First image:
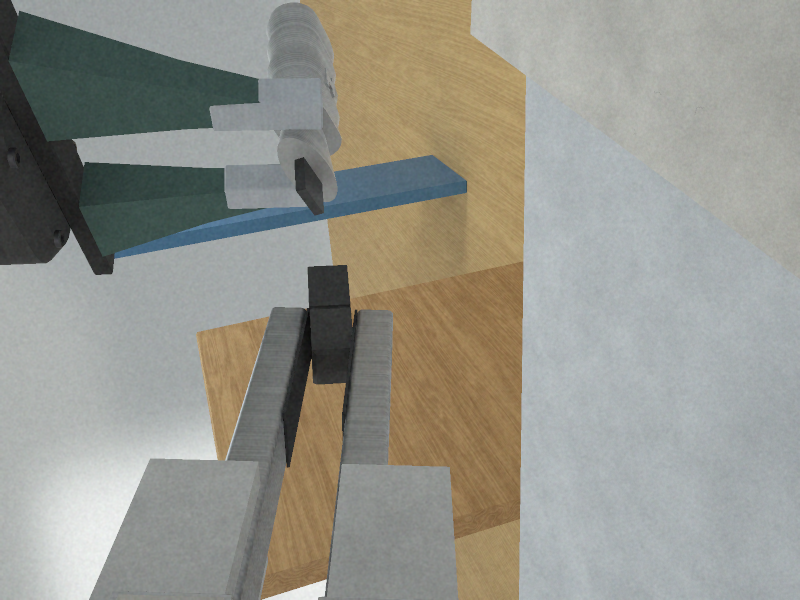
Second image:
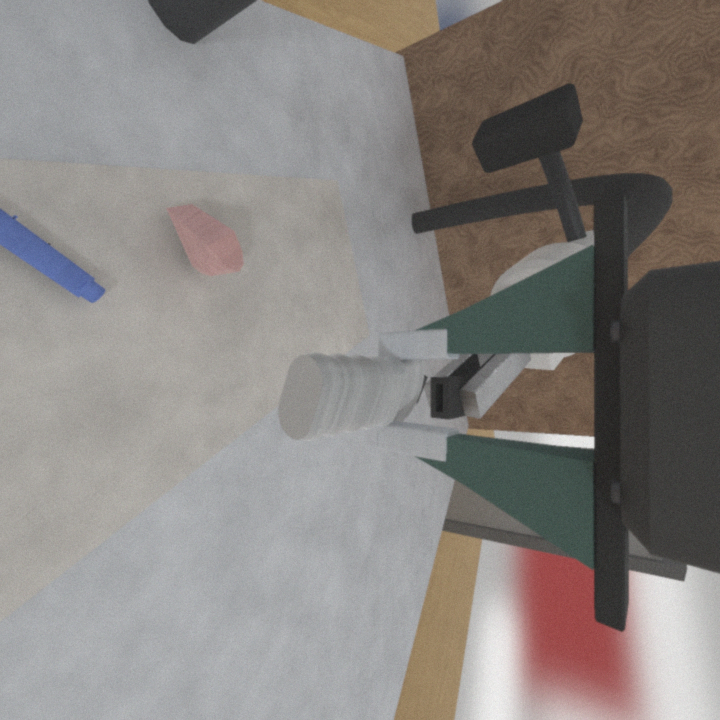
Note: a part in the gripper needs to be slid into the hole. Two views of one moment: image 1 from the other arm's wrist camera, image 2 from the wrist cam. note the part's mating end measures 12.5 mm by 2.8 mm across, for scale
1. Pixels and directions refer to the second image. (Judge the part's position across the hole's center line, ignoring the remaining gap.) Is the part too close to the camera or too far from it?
Too close
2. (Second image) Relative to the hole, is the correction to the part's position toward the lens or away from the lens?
Away from the lens
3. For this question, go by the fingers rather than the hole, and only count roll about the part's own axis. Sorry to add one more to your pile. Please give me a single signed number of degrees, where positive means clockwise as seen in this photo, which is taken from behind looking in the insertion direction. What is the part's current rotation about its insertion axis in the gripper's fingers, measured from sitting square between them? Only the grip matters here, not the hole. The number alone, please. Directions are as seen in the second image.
23
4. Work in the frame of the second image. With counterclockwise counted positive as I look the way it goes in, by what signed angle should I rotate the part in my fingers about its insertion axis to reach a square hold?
23°
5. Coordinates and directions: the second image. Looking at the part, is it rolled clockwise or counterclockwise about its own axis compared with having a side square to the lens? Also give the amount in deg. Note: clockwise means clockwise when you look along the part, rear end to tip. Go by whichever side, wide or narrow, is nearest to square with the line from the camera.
Clockwise, 29 degrees
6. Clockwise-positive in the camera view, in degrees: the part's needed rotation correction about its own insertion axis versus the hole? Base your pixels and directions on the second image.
-23°
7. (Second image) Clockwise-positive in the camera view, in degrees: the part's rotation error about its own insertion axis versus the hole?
23°
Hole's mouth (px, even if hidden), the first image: (327, 284)
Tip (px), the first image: (310, 202)
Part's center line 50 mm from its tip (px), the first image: (302, 69)
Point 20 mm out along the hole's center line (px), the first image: (322, 222)
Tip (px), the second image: (420, 388)
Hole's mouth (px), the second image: (439, 398)
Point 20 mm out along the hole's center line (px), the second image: (416, 400)
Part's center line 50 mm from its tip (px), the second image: (336, 394)
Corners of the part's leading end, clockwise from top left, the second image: (422, 374), (427, 377), (418, 402), (413, 399)
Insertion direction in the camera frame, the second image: [0.65, 0.02, 0.76]
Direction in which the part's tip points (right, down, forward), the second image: [0.65, 0.02, 0.76]
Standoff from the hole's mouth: 22.6 mm
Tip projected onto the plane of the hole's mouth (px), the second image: (445, 386)
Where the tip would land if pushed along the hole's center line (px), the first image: (314, 274)
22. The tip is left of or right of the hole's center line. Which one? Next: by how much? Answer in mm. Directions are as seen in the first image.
Left, 3.0 mm
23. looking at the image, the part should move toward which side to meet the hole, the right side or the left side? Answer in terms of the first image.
the right side
